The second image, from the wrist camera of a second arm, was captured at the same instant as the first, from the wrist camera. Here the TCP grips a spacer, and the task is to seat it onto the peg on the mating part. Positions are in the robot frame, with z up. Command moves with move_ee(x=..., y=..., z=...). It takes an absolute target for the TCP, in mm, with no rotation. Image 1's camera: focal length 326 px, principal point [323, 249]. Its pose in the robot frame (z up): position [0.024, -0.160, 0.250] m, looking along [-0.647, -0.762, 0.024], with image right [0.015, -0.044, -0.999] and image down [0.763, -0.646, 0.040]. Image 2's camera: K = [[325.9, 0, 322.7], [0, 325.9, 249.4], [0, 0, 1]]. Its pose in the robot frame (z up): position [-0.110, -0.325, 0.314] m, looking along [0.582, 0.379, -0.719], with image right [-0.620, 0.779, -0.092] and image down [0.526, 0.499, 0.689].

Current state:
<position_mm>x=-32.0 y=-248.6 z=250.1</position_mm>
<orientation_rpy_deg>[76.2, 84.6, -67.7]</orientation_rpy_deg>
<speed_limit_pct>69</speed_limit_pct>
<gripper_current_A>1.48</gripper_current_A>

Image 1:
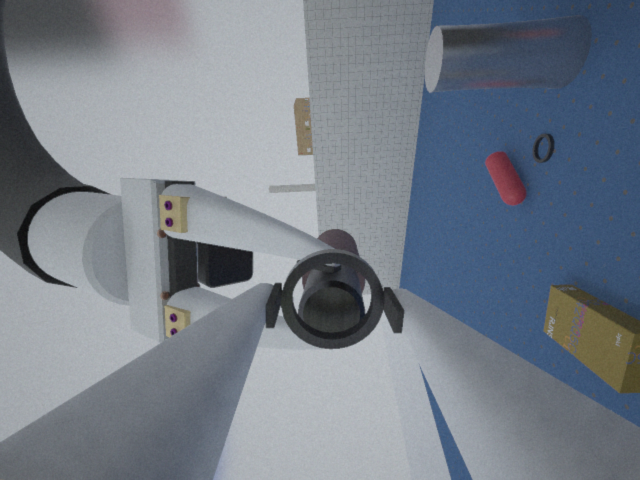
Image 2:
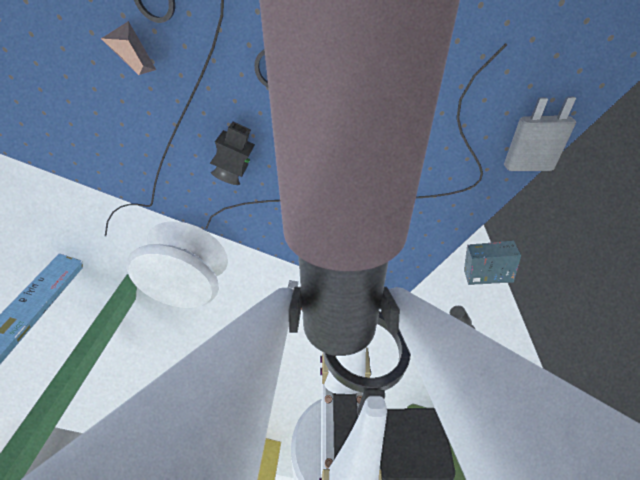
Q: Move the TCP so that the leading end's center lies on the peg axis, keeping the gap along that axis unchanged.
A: move_ee(x=-25.5, y=-256.8, z=251.0)
